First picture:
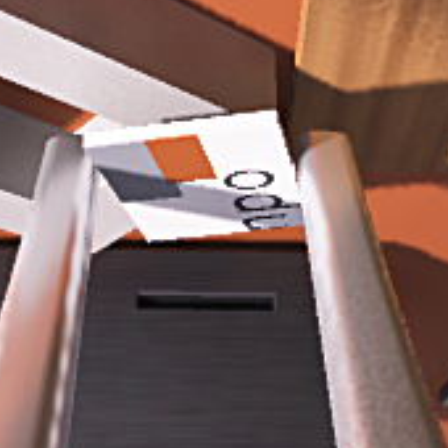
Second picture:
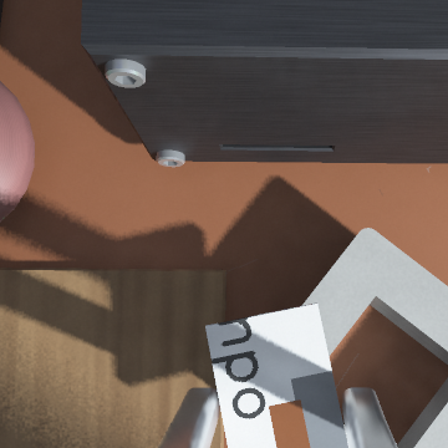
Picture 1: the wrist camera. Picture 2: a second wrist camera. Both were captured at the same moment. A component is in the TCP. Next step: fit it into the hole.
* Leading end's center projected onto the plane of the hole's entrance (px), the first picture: [223, 320]
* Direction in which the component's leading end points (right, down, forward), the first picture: [0.20, 0.52, 0.83]

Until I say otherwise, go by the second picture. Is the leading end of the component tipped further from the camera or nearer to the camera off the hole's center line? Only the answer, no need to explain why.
Further
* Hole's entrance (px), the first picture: [206, 301]
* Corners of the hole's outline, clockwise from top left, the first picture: [139, 293], [273, 295], [273, 308], [138, 306]
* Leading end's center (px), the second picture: [261, 314]
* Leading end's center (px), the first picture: [227, 226]
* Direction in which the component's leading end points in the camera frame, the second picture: [-0.20, -0.97, 0.14]

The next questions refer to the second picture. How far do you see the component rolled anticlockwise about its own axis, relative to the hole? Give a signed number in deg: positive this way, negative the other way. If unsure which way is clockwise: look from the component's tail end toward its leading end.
2
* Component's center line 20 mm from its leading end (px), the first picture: [199, 170]
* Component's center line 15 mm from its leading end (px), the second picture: [275, 384]
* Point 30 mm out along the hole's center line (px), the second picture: [276, 282]
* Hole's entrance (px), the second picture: [277, 147]

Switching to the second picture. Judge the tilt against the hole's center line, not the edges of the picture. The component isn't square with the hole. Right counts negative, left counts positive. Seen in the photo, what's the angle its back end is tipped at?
-11°

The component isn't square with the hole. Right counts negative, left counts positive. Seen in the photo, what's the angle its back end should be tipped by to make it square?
11°

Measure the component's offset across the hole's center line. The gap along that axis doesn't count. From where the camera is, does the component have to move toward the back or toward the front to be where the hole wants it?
back

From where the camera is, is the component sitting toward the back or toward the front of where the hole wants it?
front
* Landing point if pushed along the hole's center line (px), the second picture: [262, 142]
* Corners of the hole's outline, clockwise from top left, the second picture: [221, 145], [332, 146], [331, 150], [222, 149]

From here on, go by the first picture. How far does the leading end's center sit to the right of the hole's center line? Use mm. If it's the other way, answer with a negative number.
3.2

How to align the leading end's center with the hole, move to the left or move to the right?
Left
